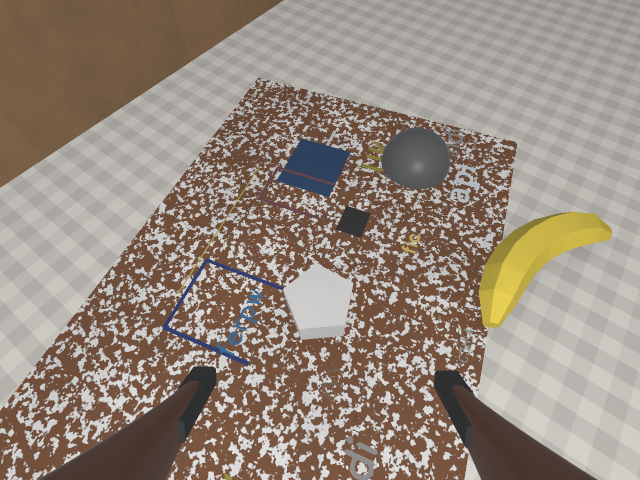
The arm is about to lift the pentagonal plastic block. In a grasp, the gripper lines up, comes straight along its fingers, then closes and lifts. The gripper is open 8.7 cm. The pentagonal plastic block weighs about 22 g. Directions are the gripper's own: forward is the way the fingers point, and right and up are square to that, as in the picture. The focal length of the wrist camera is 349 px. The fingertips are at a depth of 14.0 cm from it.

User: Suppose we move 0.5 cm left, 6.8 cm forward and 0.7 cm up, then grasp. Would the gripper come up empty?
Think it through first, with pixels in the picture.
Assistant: Open fingertips: (243, 301) and (391, 302)
Their height above the table: 1.4 cm
Way in: clear.
The fingers overlap it by 1.3 cm from their tips.
Width at the pads: 3.7 cm
Once gripped, the pads press on it about 20° from head-on.
Weight: about 22 g
Center of mass: (319, 303)
The pads can hold that.
Answer: No

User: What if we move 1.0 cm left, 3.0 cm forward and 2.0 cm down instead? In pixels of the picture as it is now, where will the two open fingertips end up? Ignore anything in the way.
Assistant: (216, 380) and (391, 383)

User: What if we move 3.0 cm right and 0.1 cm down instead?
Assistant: (290, 378) and (508, 382)

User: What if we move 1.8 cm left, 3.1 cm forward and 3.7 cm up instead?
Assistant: (195, 267) and (379, 269)

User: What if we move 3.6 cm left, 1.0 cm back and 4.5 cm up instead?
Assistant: (102, 272) and (348, 274)
